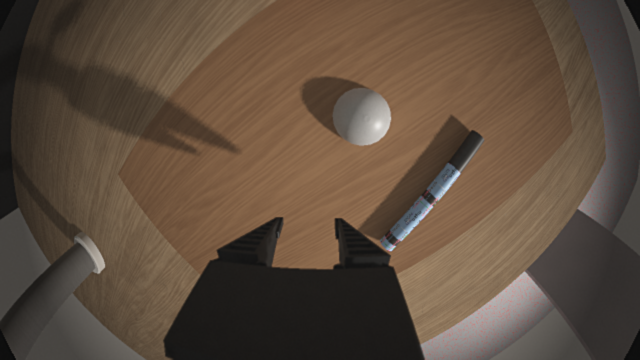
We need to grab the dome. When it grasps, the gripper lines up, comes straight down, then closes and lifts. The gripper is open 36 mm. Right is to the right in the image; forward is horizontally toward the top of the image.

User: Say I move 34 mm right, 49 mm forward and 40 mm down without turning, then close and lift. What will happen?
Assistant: A finger hits the dome on the way in.

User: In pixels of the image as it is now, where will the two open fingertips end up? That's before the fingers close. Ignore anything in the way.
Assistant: (331, 141) and (375, 142)

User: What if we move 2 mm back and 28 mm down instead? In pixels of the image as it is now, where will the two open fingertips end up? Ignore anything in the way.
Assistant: (289, 205) and (333, 206)

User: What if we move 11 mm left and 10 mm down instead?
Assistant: (271, 213) and (318, 214)

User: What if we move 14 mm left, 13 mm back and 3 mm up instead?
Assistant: (265, 236) and (314, 238)

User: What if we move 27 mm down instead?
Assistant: (289, 203) and (333, 204)

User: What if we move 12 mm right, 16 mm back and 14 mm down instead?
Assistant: (303, 229) and (348, 229)

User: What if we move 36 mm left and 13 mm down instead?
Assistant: (241, 210) and (286, 211)
